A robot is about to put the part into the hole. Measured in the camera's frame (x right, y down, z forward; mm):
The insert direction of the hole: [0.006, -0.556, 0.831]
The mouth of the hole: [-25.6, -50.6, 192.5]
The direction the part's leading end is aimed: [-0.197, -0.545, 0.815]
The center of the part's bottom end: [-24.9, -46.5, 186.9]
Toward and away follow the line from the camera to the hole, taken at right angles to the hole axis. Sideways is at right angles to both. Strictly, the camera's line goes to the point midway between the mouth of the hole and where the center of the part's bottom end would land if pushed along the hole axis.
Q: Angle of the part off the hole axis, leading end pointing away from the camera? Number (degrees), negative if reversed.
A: 4.5
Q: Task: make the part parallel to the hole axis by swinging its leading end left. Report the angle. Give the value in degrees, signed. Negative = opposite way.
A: -10.8
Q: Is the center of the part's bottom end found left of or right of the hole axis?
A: right
